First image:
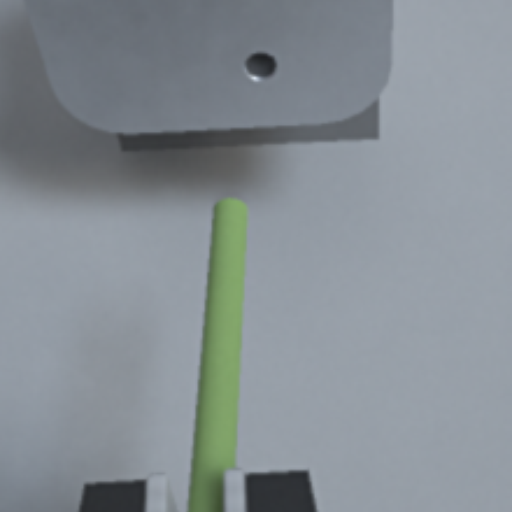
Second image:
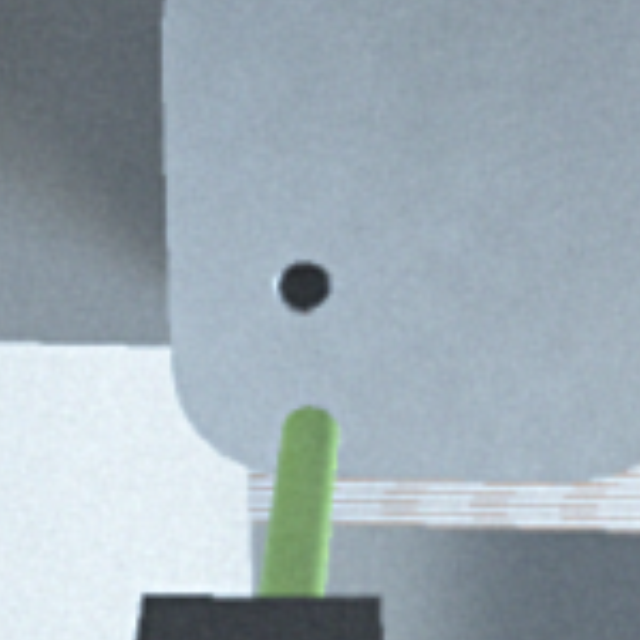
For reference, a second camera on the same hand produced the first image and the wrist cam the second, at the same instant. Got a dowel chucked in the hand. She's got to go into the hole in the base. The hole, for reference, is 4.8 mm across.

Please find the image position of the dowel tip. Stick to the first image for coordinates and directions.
(230, 207)

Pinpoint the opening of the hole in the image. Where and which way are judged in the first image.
(260, 66)

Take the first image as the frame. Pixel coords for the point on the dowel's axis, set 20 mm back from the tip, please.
(221, 343)

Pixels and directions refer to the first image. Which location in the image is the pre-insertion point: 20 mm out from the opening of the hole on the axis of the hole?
(256, 155)

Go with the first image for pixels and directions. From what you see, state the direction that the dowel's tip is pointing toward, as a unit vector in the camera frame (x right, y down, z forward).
[0.09, -0.70, 0.71]

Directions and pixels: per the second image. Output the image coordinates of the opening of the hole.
(304, 287)

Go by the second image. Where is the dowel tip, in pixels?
(310, 428)

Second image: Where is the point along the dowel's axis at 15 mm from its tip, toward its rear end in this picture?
(298, 532)

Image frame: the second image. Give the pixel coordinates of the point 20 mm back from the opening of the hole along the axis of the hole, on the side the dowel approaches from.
(296, 392)

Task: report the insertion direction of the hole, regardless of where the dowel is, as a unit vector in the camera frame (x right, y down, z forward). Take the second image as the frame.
[0.00, -0.53, 0.84]

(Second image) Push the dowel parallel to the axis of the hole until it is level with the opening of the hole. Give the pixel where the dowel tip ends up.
(320, 259)

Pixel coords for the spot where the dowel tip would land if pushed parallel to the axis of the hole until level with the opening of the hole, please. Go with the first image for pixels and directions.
(241, 60)

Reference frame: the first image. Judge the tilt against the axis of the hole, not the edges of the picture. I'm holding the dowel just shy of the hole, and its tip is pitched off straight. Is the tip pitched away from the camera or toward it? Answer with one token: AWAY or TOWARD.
TOWARD

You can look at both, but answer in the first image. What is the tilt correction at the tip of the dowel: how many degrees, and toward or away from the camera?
2° away from the camera

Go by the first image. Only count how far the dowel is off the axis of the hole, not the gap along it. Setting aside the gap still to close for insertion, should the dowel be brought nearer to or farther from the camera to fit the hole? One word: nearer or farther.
farther
